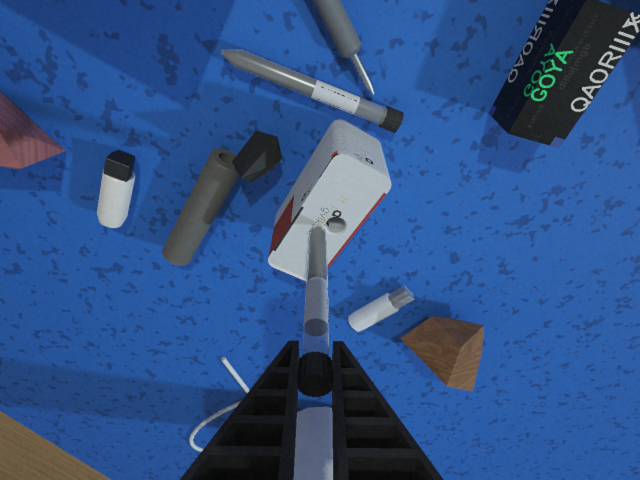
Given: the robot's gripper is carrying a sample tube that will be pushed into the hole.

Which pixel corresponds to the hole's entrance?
(335, 226)
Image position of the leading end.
(318, 225)
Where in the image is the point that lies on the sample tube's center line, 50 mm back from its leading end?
(316, 286)
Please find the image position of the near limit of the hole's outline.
(335, 217)
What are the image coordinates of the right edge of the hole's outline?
(345, 225)
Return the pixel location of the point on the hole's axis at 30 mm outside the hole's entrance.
(336, 262)
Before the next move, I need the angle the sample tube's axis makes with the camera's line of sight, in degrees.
31°
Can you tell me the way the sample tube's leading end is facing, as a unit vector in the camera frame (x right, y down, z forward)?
[0.01, -0.55, 0.83]
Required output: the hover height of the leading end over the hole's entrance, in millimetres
1.4 mm
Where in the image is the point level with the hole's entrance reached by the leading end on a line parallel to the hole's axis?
(318, 224)
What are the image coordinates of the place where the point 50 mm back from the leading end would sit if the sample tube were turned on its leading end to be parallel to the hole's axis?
(316, 292)
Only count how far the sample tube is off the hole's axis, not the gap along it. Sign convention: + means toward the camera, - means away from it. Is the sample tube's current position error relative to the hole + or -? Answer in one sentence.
The error is +.
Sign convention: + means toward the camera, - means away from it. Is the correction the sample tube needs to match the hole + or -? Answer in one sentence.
The correction is -.
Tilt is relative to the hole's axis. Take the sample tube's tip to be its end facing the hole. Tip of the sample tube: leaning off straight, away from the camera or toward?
Away
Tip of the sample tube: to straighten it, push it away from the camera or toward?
Toward
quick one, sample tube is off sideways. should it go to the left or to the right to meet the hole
to the right
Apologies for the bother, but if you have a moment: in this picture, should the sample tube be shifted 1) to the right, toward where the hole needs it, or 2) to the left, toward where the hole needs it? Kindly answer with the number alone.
1
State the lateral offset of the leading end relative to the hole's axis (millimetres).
9.4 mm
